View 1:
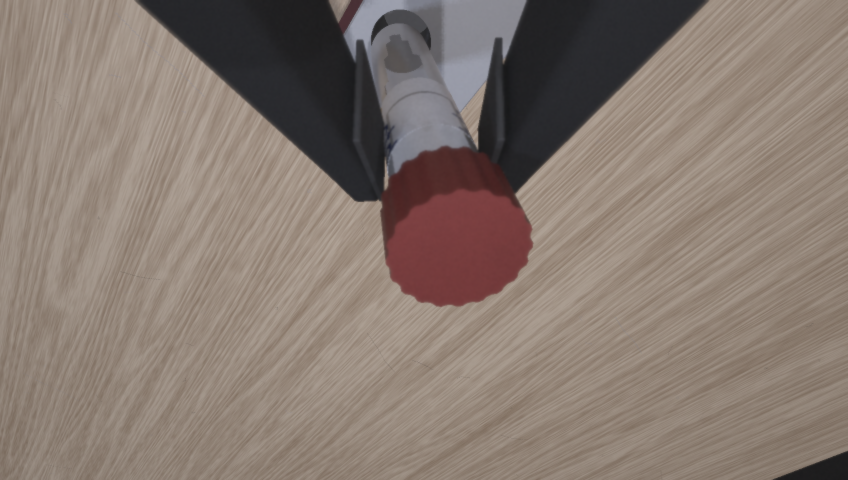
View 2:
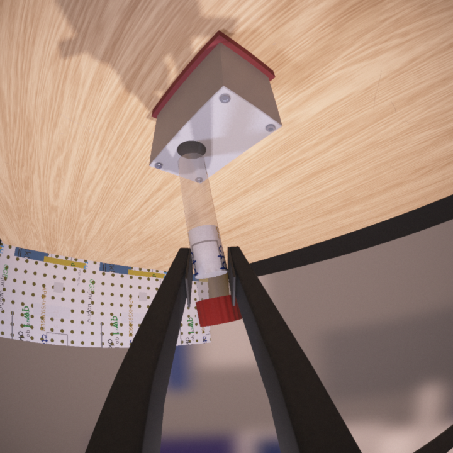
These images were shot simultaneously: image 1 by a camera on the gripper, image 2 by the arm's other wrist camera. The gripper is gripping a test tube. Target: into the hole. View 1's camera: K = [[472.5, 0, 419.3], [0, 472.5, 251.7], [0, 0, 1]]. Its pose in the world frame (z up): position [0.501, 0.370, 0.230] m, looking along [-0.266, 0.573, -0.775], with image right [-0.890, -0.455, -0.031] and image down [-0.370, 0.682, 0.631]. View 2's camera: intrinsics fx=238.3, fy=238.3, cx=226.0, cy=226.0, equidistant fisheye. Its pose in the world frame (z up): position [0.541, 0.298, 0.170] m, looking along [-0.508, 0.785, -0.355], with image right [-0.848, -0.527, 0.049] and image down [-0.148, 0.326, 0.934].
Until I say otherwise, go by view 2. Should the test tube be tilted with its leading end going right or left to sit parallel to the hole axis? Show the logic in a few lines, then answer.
Leading end at [190, 160]
50 mm back along its center line: [203, 229]
If it were straight, that would be at [189, 231]
The difference has a component of 13.4 px right
At about 1.75 px/mm, that's 13.4 / 1.75 = 7.7 mm
Its tail end leans asin(7.7 / 50) = 9° that way, so its leading end points left
Answer: right
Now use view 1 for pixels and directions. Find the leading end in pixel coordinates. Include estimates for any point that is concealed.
[398, 53]
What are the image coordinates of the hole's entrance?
[400, 42]
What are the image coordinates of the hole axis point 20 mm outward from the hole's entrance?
[396, 61]
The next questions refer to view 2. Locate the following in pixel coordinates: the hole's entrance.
[191, 150]
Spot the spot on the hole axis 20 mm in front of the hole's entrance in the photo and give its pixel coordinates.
[190, 174]
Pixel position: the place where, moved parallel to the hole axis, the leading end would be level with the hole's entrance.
[191, 151]
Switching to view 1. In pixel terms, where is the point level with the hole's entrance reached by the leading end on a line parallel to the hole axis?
[400, 45]
